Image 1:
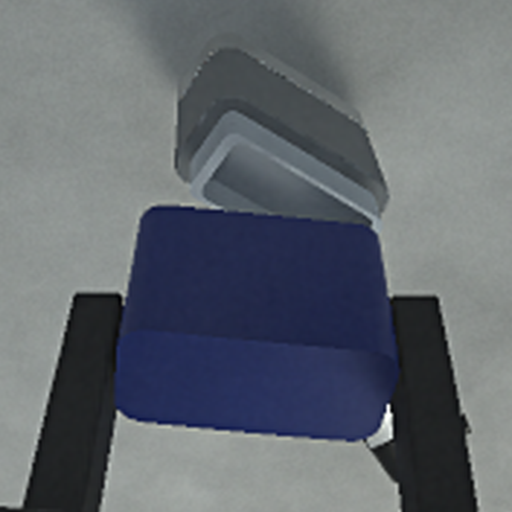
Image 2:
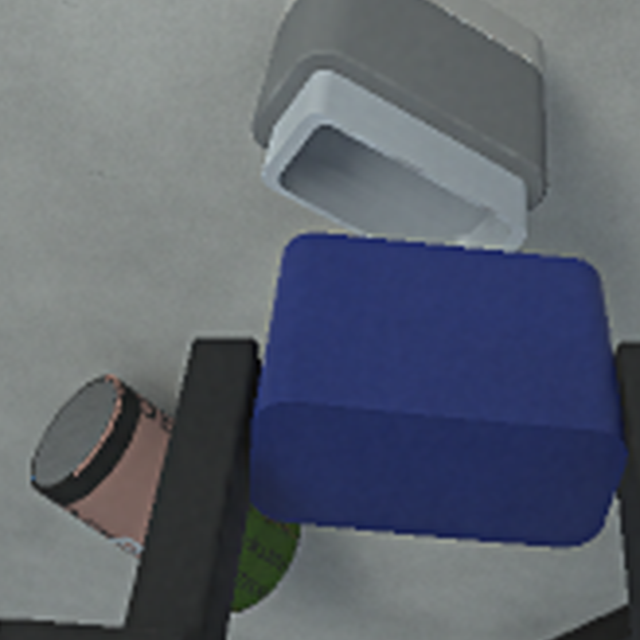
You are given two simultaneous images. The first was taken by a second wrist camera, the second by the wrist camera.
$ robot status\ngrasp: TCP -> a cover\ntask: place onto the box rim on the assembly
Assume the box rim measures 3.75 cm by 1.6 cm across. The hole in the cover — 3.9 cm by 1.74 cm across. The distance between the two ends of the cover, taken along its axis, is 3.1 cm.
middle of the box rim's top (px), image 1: (288, 208)
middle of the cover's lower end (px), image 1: (256, 259)
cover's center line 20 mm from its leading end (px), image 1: (255, 338)
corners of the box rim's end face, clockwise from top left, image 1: (230, 129), (387, 223), (339, 280), (185, 192)
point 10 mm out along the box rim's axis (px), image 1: (292, 235)
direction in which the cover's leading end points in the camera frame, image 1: [0.12, -0.61, 0.78]
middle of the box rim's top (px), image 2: (395, 206)
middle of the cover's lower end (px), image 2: (437, 305)
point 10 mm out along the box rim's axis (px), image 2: (389, 253)
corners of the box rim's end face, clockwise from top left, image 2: (310, 107), (533, 232), (469, 294), (255, 180)
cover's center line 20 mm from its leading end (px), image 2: (436, 411)
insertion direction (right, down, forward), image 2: [0.16, -0.69, 0.71]
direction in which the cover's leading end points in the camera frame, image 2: [0.12, -0.61, 0.78]
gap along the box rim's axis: 18.9 mm
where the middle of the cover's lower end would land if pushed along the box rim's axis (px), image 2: (444, 211)
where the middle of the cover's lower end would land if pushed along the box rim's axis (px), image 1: (251, 206)
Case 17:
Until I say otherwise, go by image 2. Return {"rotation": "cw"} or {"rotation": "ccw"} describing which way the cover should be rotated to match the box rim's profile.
{"rotation": "cw"}
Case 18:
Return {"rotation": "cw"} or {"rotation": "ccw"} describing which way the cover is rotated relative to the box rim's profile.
{"rotation": "ccw"}
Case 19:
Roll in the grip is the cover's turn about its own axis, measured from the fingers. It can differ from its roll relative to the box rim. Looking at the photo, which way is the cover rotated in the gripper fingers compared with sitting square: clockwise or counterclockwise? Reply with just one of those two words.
clockwise
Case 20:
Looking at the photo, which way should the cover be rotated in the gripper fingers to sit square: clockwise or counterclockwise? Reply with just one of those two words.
counterclockwise
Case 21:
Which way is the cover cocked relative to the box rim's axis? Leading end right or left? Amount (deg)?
2° left
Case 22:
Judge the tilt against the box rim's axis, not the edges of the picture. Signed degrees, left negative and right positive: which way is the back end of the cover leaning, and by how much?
+2°
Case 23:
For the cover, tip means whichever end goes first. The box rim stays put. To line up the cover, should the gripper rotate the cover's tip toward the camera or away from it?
Rotate the tip 6° toward the camera.
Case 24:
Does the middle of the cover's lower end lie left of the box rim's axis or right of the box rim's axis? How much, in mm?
7.2 mm right
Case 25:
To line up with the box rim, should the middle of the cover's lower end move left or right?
left
